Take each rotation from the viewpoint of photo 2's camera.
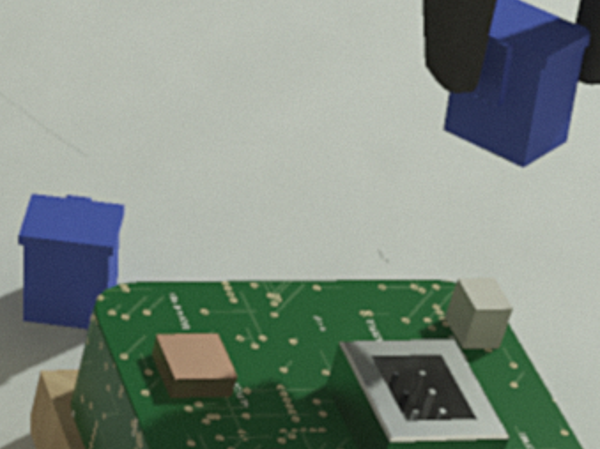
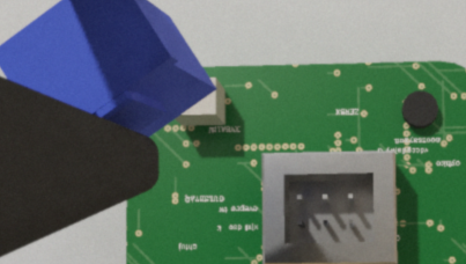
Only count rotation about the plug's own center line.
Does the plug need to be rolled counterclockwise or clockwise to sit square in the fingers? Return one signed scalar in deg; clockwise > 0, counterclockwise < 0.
32

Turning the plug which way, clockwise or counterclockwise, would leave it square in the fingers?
clockwise
